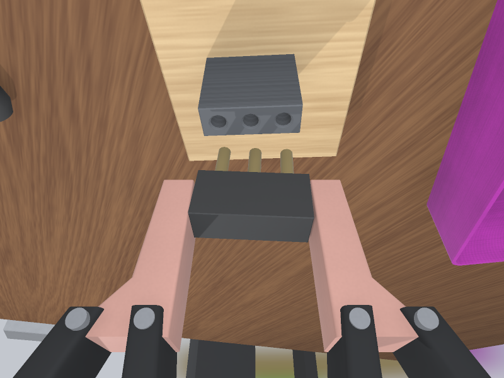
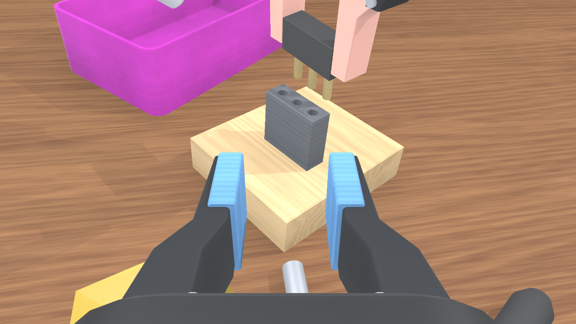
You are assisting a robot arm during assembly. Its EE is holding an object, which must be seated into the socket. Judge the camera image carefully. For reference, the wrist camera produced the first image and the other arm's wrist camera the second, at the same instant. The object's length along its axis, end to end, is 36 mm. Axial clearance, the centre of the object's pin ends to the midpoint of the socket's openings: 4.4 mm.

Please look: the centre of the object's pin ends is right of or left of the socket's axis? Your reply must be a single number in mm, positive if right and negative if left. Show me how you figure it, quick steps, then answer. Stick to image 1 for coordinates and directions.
Leading end at [255, 152], socket at [250, 121]
Gap along the axis ≈ 4.4 mm
Pushed straight in, it lands at [255, 144]
Its miss has a component of 4.3 px right
Scale that way ≈ 2.61 px/mm
Offset = 4.3 / 2.61 = 1.6 mm
Answer: 1.6

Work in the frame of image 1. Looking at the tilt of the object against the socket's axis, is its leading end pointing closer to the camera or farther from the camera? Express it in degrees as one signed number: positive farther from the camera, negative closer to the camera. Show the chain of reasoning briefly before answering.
Leading end at [255, 152]
30 mm back along its center line: [251, 213]
If it were straight, that would be at [256, 218]
The difference has a component of 4.6 px closer to the camera
At about 1.67 px/mm, that's 4.6 / 1.67 = 2.8 mm
Its rear end leans asin(2.8 / 30) = 5° that way, so its leading end points farther from the camera
Answer: 5

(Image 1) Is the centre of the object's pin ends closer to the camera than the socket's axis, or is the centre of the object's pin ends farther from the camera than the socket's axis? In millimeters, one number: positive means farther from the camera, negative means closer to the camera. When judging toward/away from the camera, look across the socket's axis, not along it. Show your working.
Image 1: leading end at [255, 152], socket at [250, 121]
Image 2: leading end at [311, 86], socket at [297, 101]
Let g be the gap along the axis, d the offset away from image 1's camera, and s the offset to the right in image 1
s ≈ 1.7 mm
In image 1 it looks 11.7 mm out along the axis: 0.64 g + 0.77 d - 0.01 s = 11.7
In image 2 it looks 7.2 mm across the axis (right is positive): 0.72 d - 0.7 s = 7.2
Solving: g = 4.3 mm, d = 11.7 mm
Answer: 11.7

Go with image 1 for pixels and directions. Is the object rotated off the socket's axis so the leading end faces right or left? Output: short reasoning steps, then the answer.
Leading end at [255, 152]
30 mm back along its center line: [251, 213]
If it were straight, that would be at [256, 218]
The difference has a component of 4.7 px left
At about 3.08 px/mm, that's 4.7 / 3.08 = 1.5 mm
Its rear end leans asin(1.5 / 30) = 3° that way, so its leading end points right
Answer: right
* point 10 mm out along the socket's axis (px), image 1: [250, 140]
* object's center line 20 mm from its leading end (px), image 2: [314, 55]
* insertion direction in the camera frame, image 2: [-0.06, 0.76, 0.65]
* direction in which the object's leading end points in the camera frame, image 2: [-0.02, 0.69, 0.72]
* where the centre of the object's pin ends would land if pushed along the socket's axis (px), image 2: [311, 93]
